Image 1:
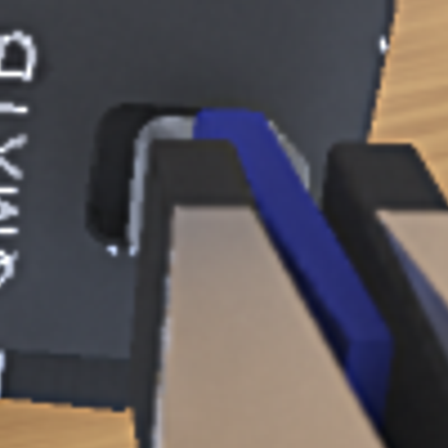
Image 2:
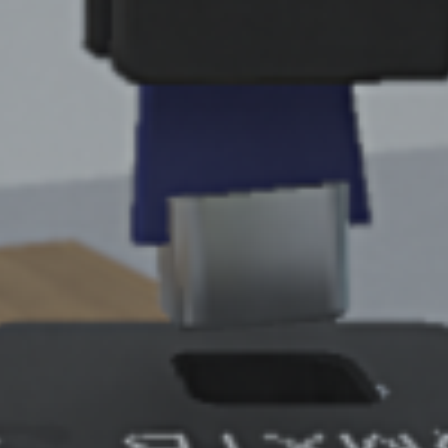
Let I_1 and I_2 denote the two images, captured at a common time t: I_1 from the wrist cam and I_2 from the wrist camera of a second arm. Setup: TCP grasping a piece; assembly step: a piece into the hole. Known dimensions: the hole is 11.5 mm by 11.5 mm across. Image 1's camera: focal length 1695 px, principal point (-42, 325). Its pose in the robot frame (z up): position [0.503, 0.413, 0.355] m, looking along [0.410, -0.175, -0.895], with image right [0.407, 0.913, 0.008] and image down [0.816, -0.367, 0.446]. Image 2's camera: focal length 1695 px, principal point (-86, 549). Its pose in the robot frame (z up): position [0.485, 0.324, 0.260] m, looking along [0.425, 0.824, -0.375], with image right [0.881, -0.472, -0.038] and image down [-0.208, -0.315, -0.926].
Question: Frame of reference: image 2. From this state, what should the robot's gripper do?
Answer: Tilt the piece's rear end 6.6° right and 5.1° towards the camera, pivoting on its tip. Move the piece 2 mm right and 2 mm towards the camera. Then guide it straight in.
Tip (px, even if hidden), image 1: (201, 185)
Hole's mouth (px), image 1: (168, 179)
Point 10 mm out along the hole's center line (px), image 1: (182, 233)
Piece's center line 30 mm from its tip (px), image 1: (318, 342)
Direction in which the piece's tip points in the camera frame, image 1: [-0.11, -0.40, 0.91]
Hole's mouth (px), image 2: (272, 377)
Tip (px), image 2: (251, 314)
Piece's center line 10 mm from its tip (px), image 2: (245, 160)
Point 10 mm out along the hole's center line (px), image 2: (285, 226)
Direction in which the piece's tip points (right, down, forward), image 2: [0.09, 0.96, 0.28]
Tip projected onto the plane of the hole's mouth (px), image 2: (247, 368)
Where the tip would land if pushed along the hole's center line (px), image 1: (195, 166)
